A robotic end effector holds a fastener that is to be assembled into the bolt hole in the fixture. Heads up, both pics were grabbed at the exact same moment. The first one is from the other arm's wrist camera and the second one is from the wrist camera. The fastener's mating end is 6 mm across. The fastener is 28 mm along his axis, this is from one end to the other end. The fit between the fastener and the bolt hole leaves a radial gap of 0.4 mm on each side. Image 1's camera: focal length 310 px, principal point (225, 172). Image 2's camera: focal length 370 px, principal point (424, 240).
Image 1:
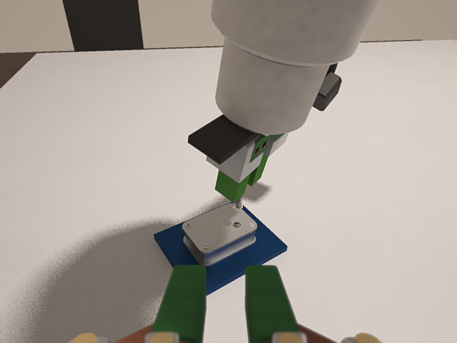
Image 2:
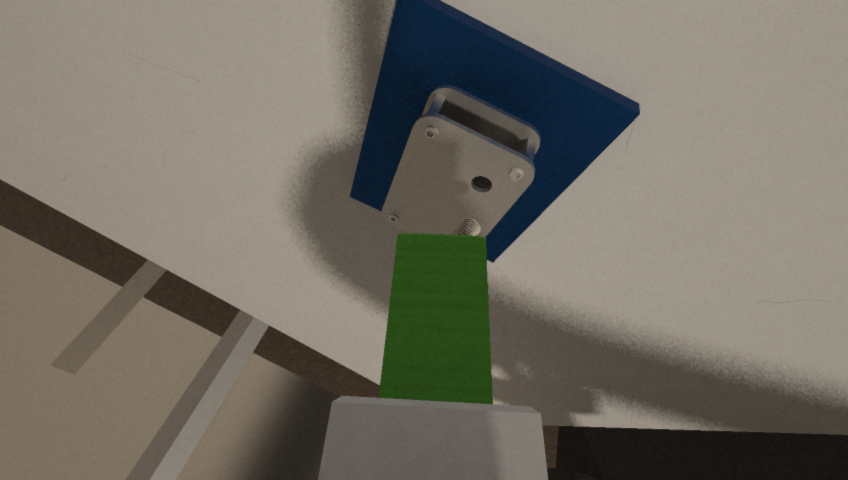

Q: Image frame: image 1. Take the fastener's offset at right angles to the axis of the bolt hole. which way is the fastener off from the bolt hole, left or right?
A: right
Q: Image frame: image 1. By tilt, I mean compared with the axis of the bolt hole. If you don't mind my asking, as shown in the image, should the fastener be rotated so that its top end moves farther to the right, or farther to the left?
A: Its top end should move 10° farther to the right.
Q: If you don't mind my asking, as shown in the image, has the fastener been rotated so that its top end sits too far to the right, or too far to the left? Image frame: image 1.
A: Its top end sits 10° too far to the left.
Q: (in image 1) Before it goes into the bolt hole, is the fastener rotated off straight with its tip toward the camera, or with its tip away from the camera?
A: It's rotated with its tip toward the camera.
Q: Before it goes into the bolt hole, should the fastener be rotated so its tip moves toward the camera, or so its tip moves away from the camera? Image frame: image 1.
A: It should be rotated so its tip moves away from the camera.
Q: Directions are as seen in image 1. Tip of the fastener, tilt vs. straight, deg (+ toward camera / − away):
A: 13°
